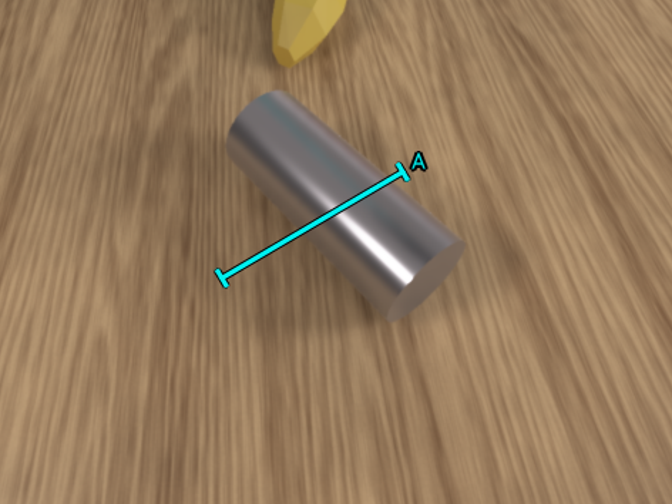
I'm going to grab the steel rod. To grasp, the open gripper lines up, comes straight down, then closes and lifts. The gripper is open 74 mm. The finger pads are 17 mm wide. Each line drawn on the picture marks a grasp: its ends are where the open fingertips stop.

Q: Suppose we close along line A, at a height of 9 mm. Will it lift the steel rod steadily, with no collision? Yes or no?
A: Yes
